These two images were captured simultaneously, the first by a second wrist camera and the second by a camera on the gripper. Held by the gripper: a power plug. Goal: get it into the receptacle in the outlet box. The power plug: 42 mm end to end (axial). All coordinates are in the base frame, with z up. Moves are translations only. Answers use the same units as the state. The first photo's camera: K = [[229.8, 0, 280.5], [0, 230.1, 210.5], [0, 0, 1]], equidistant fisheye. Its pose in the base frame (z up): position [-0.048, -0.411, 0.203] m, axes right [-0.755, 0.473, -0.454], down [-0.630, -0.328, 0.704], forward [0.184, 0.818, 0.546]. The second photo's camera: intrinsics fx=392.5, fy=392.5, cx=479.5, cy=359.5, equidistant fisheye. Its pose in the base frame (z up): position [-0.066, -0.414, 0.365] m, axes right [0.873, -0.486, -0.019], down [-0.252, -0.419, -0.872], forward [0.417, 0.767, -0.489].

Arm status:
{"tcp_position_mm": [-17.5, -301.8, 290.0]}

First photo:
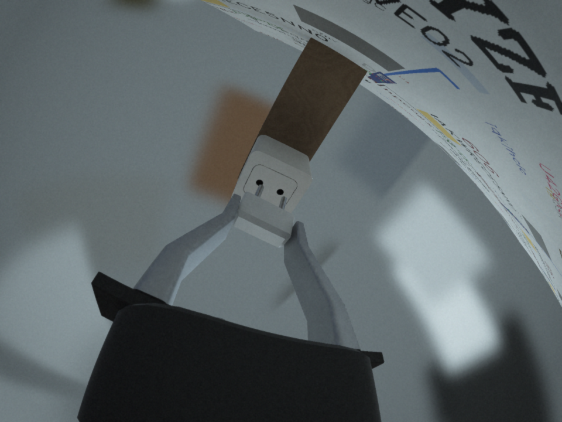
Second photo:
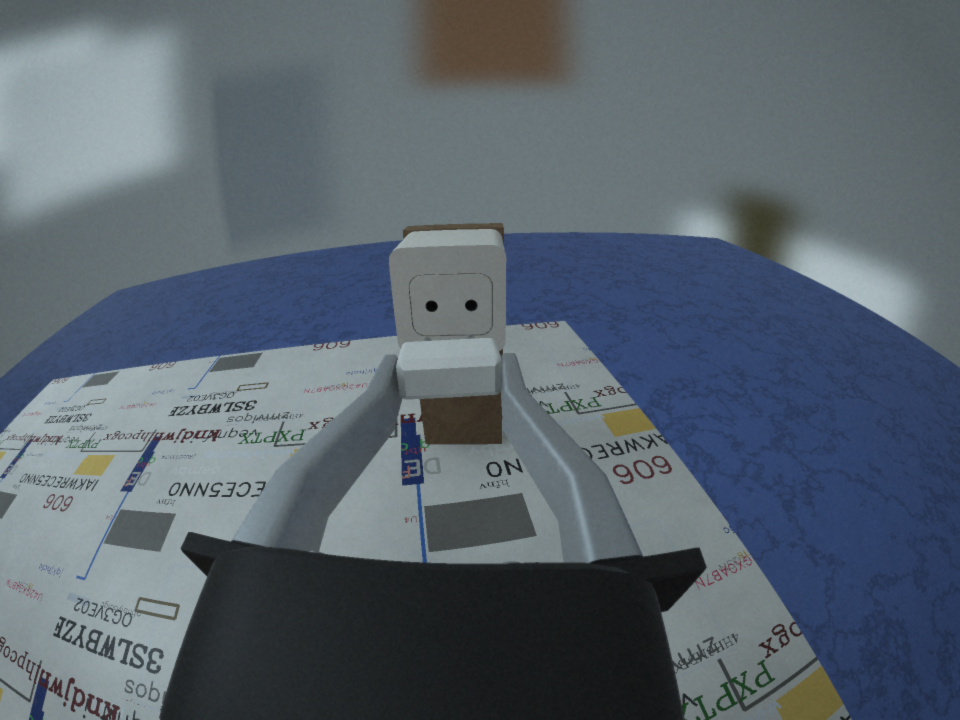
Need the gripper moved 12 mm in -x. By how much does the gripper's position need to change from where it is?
[-12.0, 0.0, 0.0]

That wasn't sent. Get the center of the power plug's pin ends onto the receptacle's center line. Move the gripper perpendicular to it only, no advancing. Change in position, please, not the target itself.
[0.1, 0.0, 8.4]
